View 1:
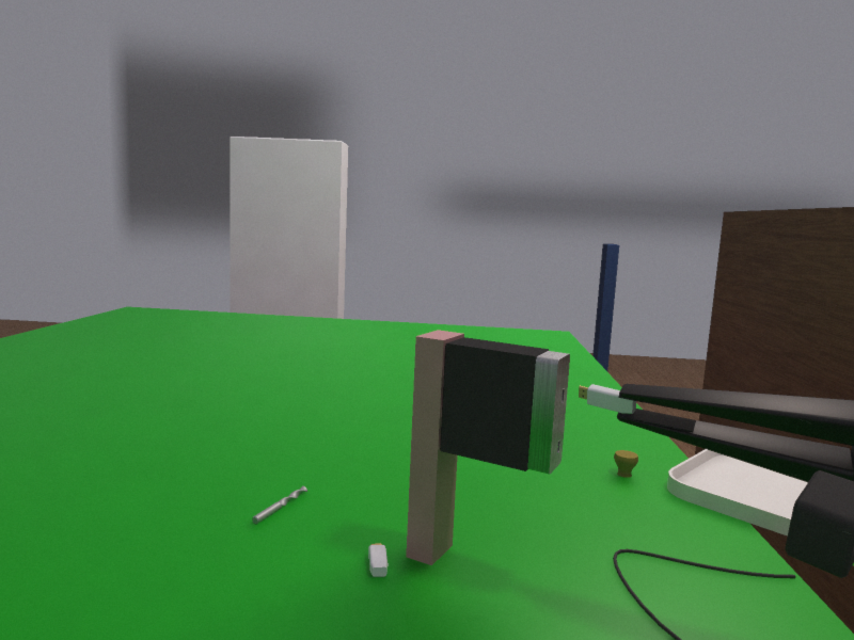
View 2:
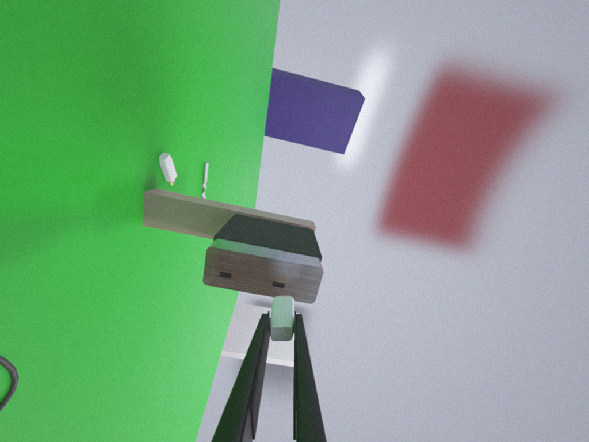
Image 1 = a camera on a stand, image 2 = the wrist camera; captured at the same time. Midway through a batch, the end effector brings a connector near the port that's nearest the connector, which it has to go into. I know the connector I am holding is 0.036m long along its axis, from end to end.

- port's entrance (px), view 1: (562, 396)
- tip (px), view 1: (579, 391)
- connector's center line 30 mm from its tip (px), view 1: (625, 402)
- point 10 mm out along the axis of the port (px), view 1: (578, 398)
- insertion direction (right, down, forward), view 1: [-0.88, -0.11, 0.46]
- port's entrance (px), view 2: (278, 284)
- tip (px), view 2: (283, 297)
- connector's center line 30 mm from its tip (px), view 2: (282, 326)
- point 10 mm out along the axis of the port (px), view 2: (277, 293)
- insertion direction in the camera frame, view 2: [-0.02, -0.28, 0.96]
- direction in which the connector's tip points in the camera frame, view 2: [-0.02, -0.13, 0.99]
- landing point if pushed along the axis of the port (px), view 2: (284, 288)
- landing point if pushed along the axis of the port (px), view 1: (564, 389)

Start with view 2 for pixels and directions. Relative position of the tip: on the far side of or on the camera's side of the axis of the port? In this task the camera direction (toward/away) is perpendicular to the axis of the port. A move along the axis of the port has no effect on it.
far side

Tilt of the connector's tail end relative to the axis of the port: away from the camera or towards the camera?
towards

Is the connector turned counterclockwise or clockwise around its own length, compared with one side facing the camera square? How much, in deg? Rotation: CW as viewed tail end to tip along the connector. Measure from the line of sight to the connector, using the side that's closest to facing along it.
counterclockwise, 4 degrees
